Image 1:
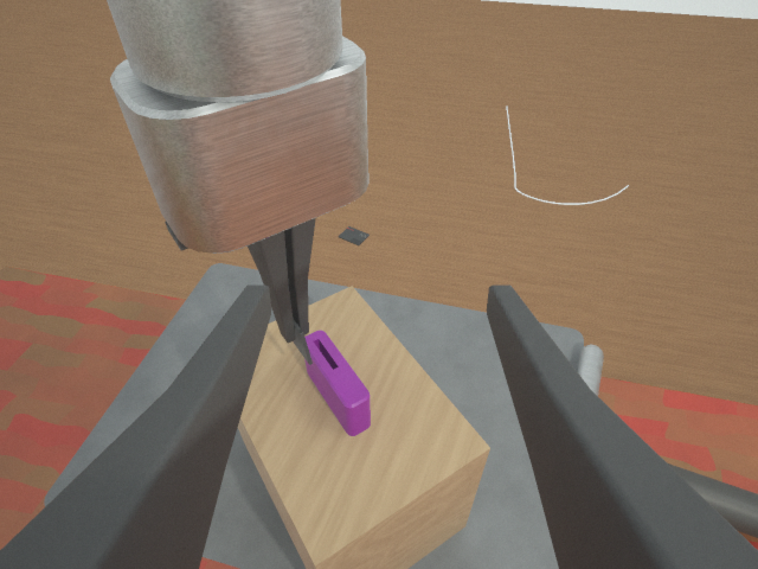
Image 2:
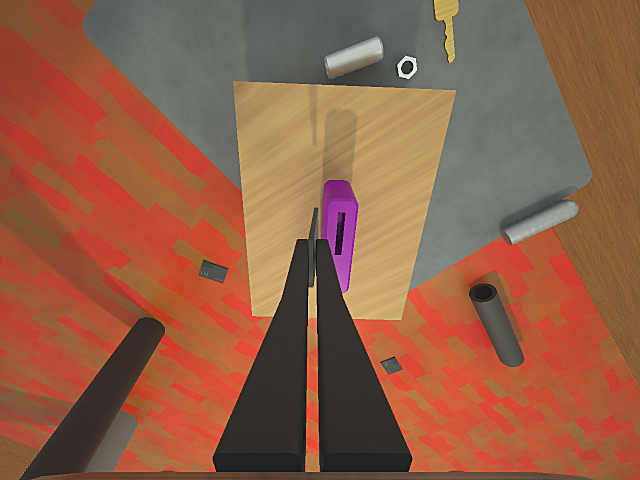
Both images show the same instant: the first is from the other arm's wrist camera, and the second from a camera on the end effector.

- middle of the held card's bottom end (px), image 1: [301, 351]
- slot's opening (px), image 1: [325, 353]
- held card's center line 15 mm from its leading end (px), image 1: [296, 336]
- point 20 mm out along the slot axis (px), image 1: [322, 333]
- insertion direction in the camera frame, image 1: [0.01, 0.70, 0.71]
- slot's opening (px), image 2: [339, 234]
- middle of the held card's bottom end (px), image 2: [316, 229]
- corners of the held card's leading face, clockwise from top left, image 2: [314, 207], [318, 207], [318, 249], [314, 249]
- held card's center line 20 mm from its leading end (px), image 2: [313, 249]
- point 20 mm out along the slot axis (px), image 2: [343, 253]
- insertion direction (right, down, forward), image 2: [0.00, -0.46, 0.89]
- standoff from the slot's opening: 6.1 mm
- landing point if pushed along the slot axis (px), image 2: [316, 224]
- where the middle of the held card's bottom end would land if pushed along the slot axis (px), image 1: [302, 357]
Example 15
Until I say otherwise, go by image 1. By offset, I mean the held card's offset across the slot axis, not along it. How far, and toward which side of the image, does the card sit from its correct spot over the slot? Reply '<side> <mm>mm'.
left 14.1mm
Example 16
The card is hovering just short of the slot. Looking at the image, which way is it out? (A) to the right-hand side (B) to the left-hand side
B
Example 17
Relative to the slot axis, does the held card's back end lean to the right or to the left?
left
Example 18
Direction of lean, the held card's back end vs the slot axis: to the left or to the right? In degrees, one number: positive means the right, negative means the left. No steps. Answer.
-4
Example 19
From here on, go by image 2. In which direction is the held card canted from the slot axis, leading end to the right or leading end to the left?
right
